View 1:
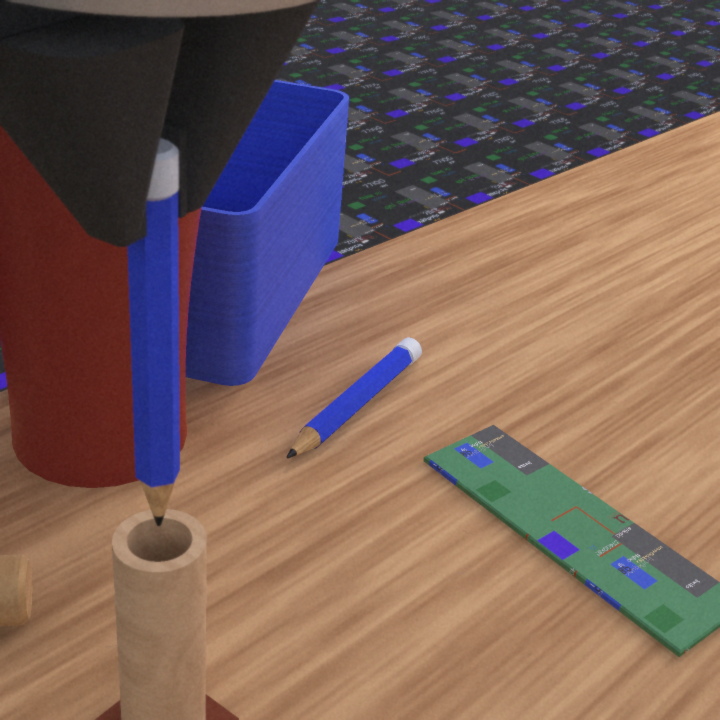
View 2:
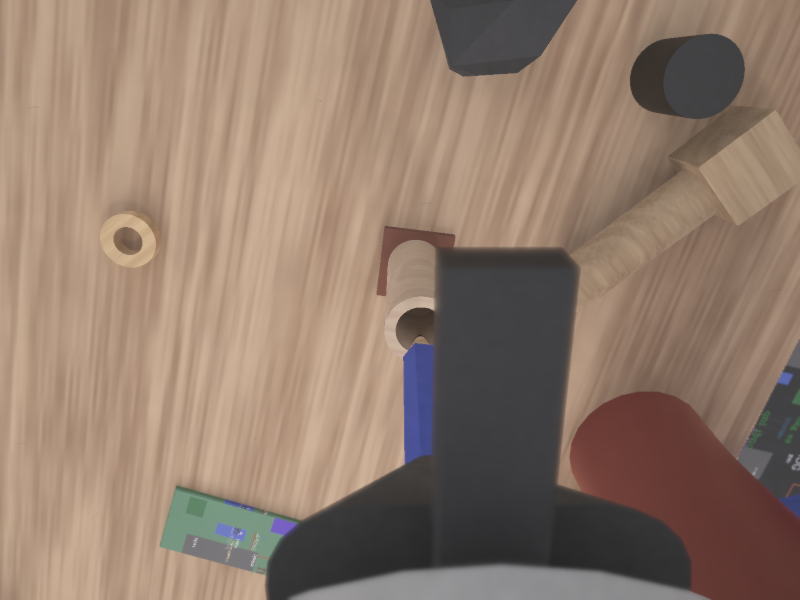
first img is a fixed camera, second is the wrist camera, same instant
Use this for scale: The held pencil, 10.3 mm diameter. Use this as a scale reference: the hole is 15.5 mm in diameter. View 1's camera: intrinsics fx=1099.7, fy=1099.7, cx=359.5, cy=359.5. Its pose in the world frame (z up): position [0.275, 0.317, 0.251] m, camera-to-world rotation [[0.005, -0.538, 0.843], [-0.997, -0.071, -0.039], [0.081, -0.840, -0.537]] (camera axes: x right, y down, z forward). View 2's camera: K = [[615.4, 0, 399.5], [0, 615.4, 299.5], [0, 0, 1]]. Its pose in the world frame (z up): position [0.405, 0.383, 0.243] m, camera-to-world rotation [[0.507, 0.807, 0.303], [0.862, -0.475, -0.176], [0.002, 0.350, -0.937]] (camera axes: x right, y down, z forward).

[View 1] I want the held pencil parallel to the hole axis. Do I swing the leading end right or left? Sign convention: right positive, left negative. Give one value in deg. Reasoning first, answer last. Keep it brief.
Leading end at (158, 524)
50 mm back along its center line: (155, 345)
If it were straight, that would be at (154, 345)
The difference has a component of 0.4 px right
At about 4.8 px/mm, that's 0.4 / 4.8 = 0.1 mm
Its back end leans asin(0.1 / 50) = 0° that way
Final answer: 0

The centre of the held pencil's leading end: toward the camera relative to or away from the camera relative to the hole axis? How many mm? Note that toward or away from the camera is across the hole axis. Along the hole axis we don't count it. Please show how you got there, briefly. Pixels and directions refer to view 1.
View 1: leading end at (158, 524), hole at (159, 539)
View 2: leading end at (420, 335), hole at (420, 330)
Let g be the gap along the axis, d the offset away from view 1's camera, and s the offset to the right in view 1
s ≈ -0.1 mm
In view 1 it looks 3.4 mm out along the axis: 0.74 g + 0.67 d = 3.4
In view 2 it looks -0.3 mm across the axis (right is positive): 0.58 d - 0.82 s = -0.3
Solving: g = 5.2 mm, d = -0.7 mm
Final answer: 0.7 mm toward

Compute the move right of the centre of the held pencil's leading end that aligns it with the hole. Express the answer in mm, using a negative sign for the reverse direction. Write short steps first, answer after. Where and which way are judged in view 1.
Leading end at (158, 524), hole at (159, 539)
Gap along the axis ≈ 5.2 mm
Pushed straight in, it lands at (159, 541)
Its miss has a component of 0.4 px left
Scale that way ≈ 4.25 px/mm
Offset = 0.4 / 4.25 = 0.1 mm
Final answer: 0.1

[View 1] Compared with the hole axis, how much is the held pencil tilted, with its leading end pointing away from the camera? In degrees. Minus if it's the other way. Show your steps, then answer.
If it were straight, the held pencil would be seen about 49° from end-on
It's seen about 49° from end-on
Its back end leans 49 - 49 = 0°
Final answer: 0
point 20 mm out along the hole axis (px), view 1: (158, 473)
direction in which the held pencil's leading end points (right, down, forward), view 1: [-0.08, 0.84, 0.54]
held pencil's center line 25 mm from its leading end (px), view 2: (422, 374)
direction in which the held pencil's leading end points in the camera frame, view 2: [0.00, -0.35, 0.94]
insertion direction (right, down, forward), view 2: [0.00, -0.35, 0.94]
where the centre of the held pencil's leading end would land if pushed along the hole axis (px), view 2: (419, 328)
